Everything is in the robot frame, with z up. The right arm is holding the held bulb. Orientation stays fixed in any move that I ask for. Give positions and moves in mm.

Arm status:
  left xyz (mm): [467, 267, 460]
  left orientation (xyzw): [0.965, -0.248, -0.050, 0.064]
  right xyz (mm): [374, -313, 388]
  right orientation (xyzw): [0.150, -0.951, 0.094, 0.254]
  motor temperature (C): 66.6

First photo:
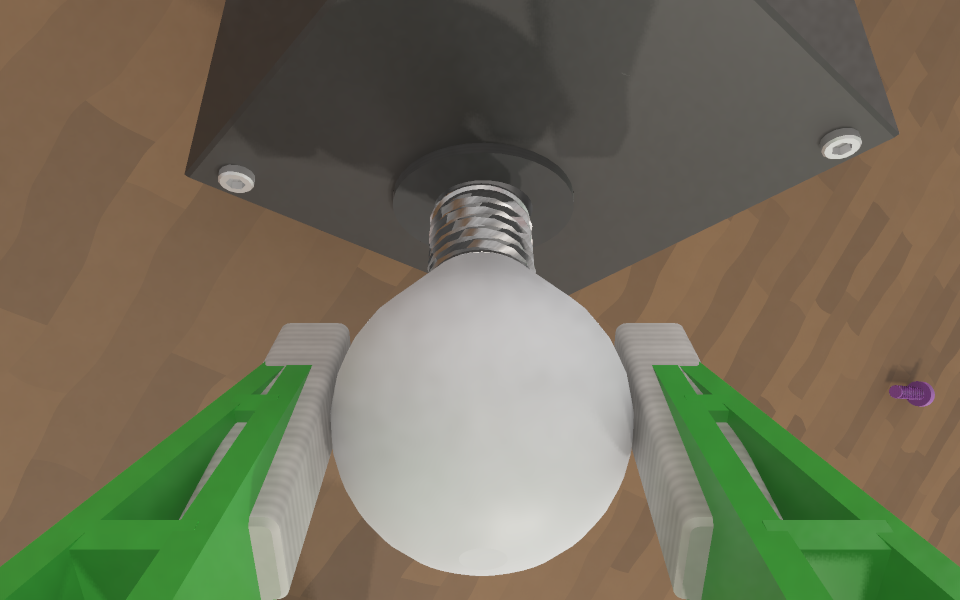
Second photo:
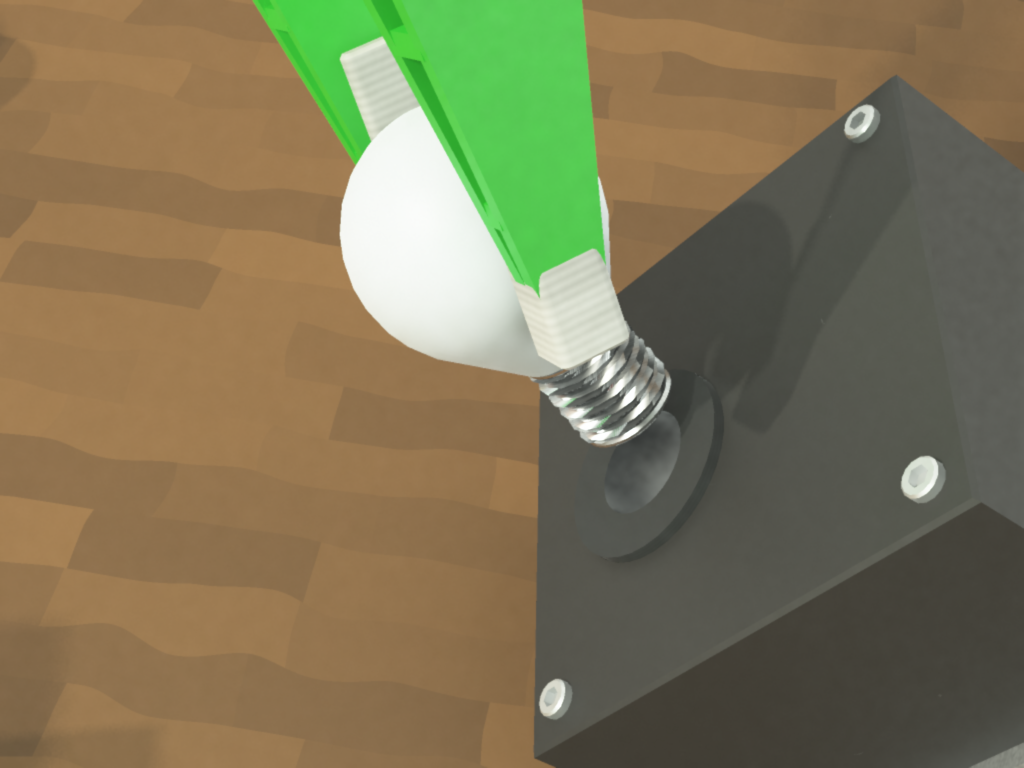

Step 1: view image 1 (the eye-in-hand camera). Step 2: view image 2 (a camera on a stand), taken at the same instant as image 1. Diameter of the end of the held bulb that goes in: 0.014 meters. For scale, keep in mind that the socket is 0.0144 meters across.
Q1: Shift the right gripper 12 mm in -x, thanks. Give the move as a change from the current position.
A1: [-12, 0, 0]
